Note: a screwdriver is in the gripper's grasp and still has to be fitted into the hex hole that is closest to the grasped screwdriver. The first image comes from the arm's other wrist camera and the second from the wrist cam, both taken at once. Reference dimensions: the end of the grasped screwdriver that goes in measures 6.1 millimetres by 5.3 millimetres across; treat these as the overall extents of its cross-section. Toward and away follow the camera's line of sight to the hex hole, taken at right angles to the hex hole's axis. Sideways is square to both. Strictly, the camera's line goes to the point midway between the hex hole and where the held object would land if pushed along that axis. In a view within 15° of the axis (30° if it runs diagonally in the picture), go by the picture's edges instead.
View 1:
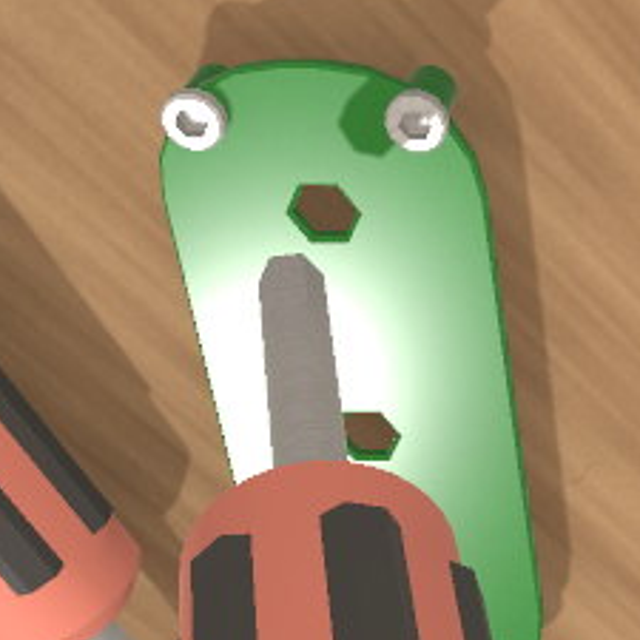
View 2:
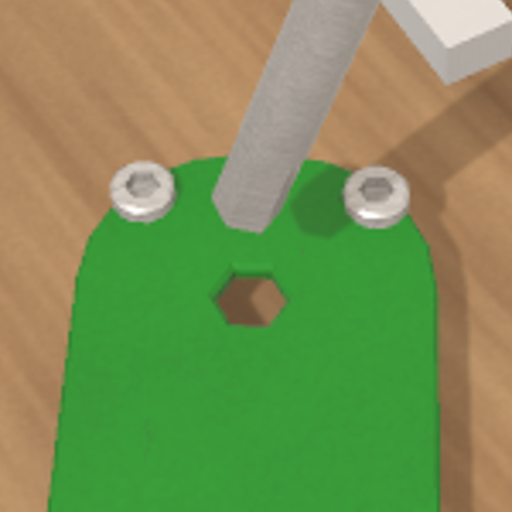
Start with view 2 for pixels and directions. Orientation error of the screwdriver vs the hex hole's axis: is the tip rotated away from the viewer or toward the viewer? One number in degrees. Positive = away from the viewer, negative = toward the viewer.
3
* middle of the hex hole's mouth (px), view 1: (323, 213)
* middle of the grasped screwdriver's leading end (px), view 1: (290, 277)
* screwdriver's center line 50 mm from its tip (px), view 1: (324, 592)
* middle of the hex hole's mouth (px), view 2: (251, 294)
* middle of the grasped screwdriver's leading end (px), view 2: (244, 206)
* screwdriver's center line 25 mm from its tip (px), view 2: (324, 28)
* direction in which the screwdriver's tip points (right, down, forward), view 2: [-0.21, 0.68, 0.70]
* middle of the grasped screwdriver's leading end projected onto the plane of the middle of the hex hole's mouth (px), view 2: (251, 295)
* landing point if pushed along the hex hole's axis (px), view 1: (323, 214)
